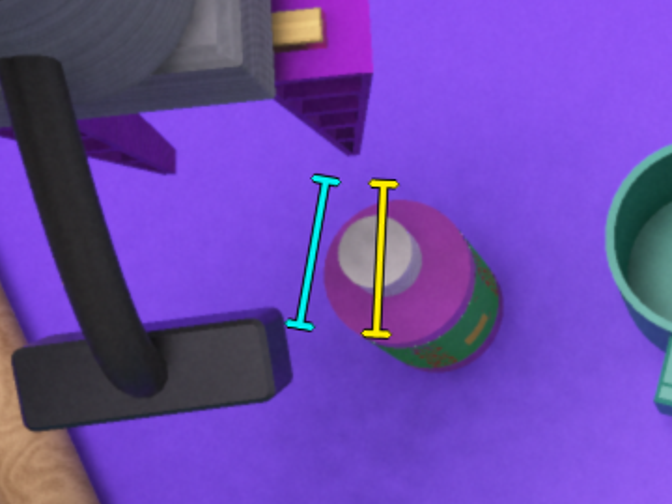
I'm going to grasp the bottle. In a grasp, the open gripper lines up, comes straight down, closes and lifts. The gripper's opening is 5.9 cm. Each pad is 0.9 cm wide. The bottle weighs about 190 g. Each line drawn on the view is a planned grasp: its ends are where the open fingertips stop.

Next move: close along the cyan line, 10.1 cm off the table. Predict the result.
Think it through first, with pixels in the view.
Open fingertips: [299, 325] and [325, 180]
Way in: clear.
Between the pads: nothing. They close 1.0 cm to the side of it.
Answer: The fingers miss it, and close on air.
